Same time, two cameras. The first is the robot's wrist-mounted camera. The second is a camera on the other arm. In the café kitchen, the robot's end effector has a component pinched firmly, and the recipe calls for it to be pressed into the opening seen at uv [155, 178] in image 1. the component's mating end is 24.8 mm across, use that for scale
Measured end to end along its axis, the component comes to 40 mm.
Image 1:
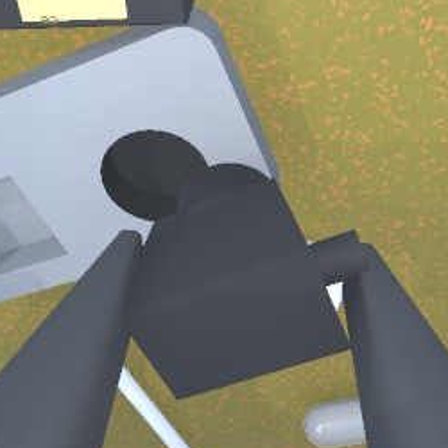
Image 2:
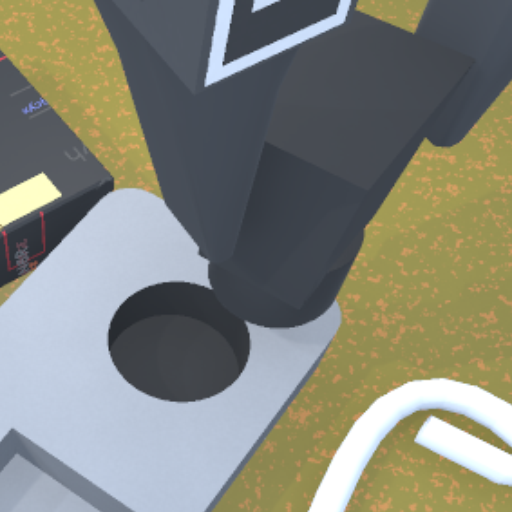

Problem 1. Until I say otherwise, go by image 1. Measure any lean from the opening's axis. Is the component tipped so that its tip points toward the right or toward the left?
Its tip points toward the left.

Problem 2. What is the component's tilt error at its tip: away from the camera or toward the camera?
The tip is off by 4° away from the camera.

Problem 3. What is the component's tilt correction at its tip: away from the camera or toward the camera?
The tip needs 4° toward the camera.

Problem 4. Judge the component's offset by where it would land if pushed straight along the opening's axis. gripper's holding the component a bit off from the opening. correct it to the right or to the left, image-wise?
to the left

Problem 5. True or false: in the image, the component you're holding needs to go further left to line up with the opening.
True
